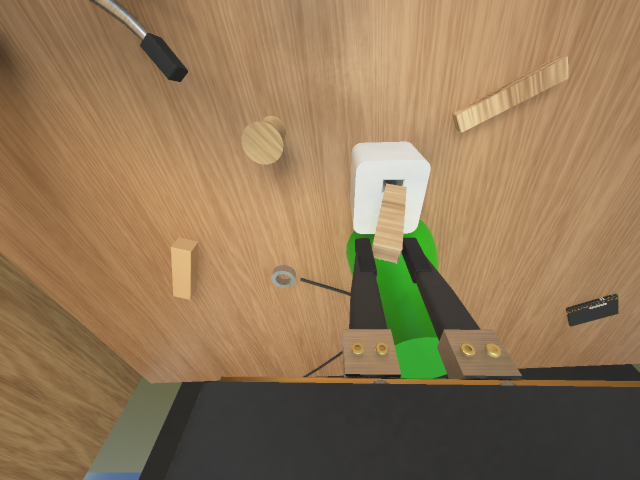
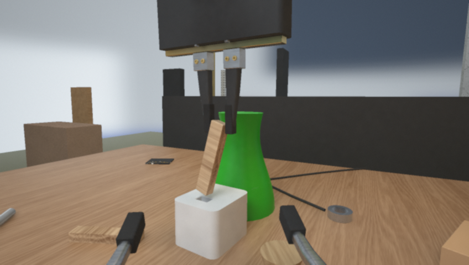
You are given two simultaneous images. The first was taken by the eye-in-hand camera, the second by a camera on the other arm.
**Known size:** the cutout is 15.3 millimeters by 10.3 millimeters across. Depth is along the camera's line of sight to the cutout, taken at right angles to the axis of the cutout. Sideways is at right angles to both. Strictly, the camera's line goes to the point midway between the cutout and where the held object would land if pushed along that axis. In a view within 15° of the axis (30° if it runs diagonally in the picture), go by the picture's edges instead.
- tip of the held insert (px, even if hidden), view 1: (394, 191)
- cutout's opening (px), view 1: (392, 186)
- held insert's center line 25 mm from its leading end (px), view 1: (392, 207)
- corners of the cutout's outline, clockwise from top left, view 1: (383, 180), (403, 180), (401, 192), (382, 192)
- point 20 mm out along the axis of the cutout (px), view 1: (398, 198)
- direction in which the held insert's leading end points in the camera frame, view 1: [0.29, -0.59, 0.76]
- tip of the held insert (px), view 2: (204, 191)
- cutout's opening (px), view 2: (204, 198)
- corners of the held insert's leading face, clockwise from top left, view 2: (196, 189), (202, 187), (211, 193), (205, 195)
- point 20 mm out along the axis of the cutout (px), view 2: (204, 180)
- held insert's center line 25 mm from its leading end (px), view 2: (209, 169)
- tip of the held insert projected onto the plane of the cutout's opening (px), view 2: (204, 198)
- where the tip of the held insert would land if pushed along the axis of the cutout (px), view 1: (392, 186)
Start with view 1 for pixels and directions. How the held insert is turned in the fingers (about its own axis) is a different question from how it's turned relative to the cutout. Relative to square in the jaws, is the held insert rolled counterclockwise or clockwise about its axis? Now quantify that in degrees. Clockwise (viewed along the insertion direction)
5.0 deg clockwise
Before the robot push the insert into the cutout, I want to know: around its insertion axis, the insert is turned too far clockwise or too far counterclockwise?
Too far clockwise
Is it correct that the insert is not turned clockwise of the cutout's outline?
No
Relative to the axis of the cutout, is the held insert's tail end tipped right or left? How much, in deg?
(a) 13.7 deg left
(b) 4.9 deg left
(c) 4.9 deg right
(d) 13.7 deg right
a
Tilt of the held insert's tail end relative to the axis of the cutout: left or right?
left
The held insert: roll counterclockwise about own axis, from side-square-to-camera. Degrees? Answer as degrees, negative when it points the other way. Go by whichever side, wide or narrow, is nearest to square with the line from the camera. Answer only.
-5.2
